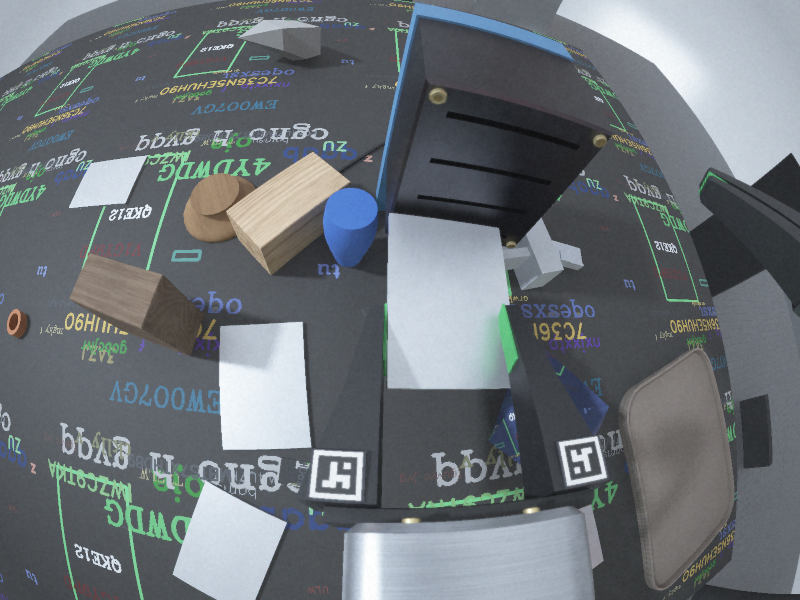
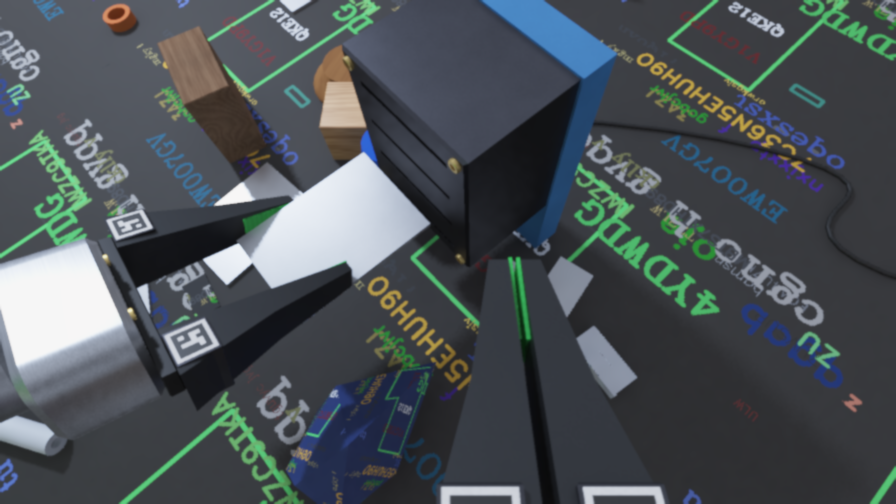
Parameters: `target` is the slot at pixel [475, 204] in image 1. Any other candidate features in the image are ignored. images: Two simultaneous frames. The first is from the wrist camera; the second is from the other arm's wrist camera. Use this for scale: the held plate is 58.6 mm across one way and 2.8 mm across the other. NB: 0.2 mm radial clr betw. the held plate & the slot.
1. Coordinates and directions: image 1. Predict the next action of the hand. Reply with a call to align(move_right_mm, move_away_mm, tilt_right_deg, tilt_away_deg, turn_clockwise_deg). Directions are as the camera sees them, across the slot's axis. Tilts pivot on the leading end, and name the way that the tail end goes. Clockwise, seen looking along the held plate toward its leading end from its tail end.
align(15.5, -5.8, 0, 0, -2)
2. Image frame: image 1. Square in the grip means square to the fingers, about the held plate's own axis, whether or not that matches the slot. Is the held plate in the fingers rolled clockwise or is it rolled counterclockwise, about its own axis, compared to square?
Clockwise
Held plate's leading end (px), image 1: [446, 221]
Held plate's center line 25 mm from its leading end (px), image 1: [449, 265]
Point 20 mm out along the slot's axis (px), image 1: [479, 238]
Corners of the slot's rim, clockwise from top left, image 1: [418, 194], [527, 211], [525, 214], [416, 198]
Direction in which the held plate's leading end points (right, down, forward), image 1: [0.00, -0.93, 0.36]
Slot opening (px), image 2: [414, 186]
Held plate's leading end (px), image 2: [396, 187]
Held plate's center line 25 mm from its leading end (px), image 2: [359, 214]
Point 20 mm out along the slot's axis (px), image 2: [384, 208]
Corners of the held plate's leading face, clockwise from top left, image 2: [363, 152], [430, 223], [430, 225], [364, 154]
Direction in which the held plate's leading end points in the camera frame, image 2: [0.76, -0.60, 0.23]
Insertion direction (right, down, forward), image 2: [0.76, -0.60, 0.23]
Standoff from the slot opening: 4.7 mm
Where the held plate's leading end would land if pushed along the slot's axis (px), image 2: [403, 182]
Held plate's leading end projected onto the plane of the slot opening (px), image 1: [445, 213]
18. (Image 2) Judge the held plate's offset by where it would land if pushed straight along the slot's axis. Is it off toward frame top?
Yes
